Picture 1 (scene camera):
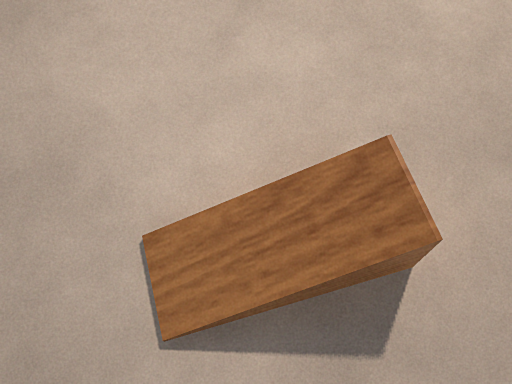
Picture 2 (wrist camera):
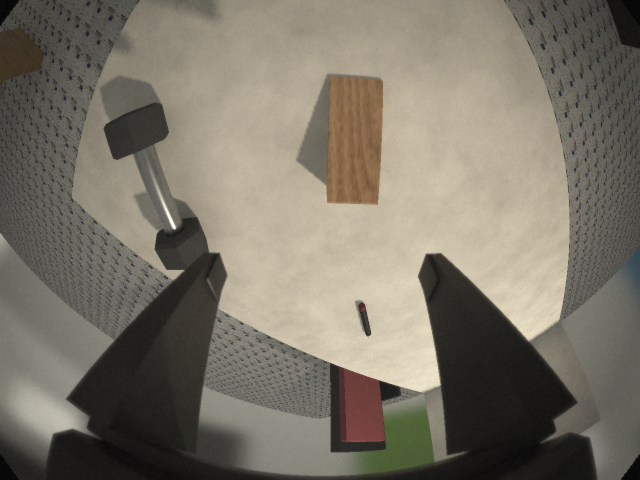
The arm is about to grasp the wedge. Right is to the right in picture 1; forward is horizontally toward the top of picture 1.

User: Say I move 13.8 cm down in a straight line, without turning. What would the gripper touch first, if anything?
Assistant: The wedge
